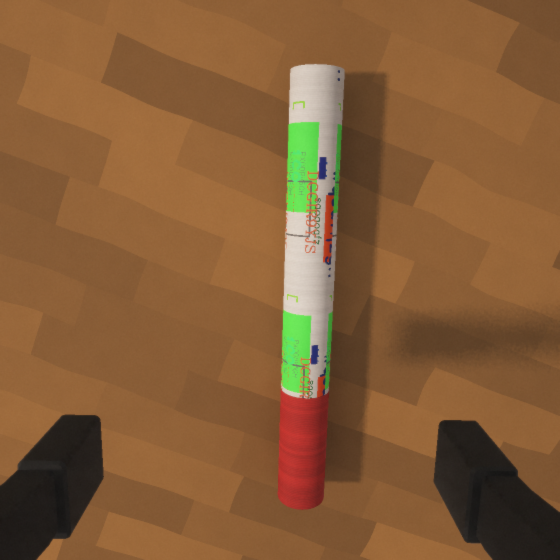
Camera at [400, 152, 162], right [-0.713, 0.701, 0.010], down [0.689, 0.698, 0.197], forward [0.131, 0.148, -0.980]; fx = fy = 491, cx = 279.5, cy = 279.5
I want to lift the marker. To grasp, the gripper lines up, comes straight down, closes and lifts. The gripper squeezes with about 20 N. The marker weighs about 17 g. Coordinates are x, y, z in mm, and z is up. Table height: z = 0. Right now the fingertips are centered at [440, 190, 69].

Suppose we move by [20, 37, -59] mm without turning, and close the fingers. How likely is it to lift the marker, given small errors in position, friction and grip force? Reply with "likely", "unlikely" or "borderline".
borderline
